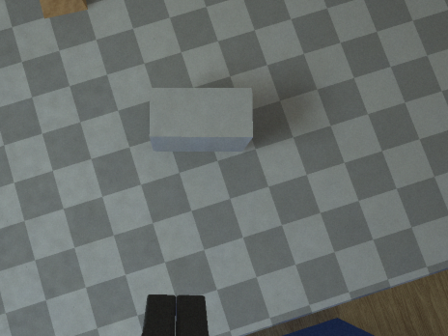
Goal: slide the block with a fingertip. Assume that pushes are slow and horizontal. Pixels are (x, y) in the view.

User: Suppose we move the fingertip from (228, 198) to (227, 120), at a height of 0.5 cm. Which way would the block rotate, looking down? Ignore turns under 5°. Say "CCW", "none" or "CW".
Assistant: CCW
